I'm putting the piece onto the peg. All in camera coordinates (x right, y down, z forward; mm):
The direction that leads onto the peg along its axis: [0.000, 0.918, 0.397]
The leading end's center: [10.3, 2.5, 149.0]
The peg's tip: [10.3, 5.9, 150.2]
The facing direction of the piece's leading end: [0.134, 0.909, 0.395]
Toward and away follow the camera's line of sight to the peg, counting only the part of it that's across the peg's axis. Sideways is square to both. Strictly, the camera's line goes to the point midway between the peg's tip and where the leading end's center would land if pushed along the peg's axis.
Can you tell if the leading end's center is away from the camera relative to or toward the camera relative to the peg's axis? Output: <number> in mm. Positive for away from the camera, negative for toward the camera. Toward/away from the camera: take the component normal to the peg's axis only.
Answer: +0.2
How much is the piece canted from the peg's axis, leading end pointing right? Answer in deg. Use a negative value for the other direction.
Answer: +7.6
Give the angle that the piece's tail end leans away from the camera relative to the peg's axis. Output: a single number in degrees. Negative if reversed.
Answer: -0.7
